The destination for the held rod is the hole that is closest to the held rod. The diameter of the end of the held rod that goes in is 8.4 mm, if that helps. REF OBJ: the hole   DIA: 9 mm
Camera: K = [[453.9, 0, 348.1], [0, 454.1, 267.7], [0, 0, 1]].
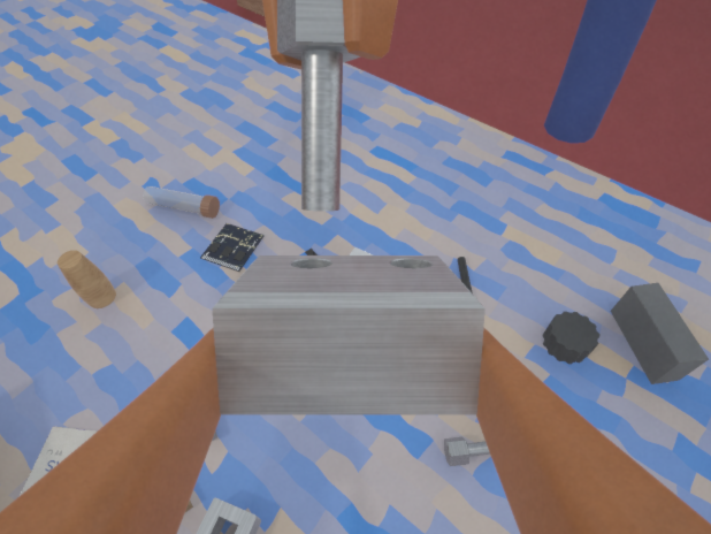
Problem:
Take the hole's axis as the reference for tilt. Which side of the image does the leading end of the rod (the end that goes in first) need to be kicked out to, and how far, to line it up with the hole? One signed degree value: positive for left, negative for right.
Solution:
-1.6°
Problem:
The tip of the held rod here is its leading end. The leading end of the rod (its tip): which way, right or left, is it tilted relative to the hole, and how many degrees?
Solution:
Left, 1.6°
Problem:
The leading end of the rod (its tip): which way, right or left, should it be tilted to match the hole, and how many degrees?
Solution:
Right, 1.6°
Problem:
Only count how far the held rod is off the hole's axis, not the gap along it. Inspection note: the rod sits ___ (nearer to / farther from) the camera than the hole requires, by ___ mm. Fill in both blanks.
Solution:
Farther from, 2.8 mm
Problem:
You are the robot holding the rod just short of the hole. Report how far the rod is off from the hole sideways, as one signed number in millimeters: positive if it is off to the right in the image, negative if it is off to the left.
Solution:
+2.2 mm
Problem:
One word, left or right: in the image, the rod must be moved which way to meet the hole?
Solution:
left
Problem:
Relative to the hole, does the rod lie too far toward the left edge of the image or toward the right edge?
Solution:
It lies too far toward the right edge.
